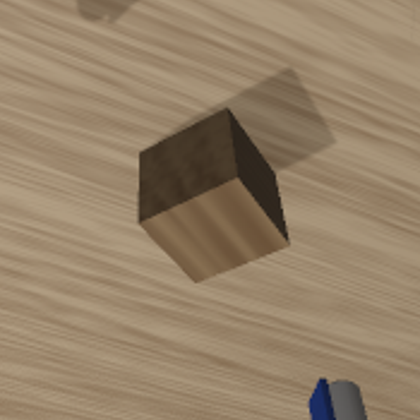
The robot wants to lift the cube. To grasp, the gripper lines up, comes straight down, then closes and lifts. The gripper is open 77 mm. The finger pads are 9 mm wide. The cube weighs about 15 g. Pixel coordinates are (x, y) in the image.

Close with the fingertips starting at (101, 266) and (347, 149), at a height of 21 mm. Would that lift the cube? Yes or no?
Yes
